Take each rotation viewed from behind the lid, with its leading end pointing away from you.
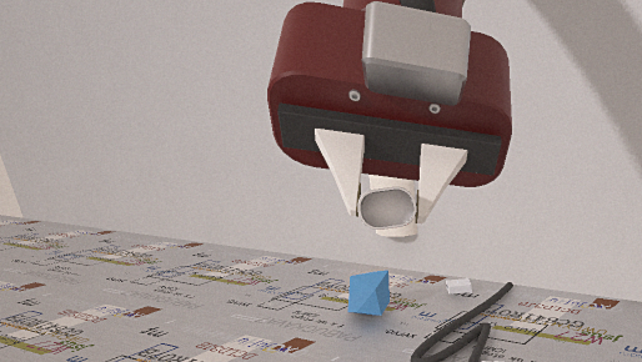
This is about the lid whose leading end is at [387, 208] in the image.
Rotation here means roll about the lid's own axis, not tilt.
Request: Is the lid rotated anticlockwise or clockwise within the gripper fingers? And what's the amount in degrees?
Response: Clockwise, 15°

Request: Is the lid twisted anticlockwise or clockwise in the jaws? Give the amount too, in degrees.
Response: Clockwise, 15°
